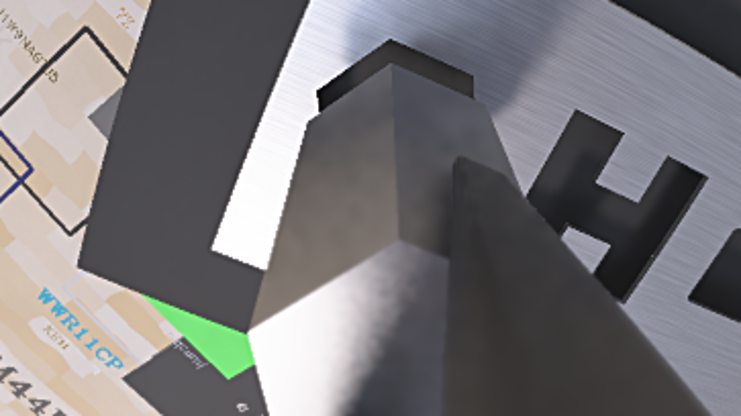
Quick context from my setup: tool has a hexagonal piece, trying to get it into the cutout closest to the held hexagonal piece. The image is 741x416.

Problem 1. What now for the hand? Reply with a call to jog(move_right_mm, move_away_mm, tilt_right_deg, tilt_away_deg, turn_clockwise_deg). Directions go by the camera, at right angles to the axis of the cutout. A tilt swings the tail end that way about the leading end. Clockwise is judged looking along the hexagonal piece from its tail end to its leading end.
jog(0.1, 0.0, 0, 0, 0)
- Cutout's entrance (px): [399, 125]
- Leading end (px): [400, 160]
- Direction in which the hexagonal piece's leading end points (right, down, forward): [0.00, -0.44, 0.90]
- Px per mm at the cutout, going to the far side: 4.0
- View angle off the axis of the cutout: 20 degrees
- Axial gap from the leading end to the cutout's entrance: 20.8 mm
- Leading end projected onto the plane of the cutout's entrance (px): [398, 125]
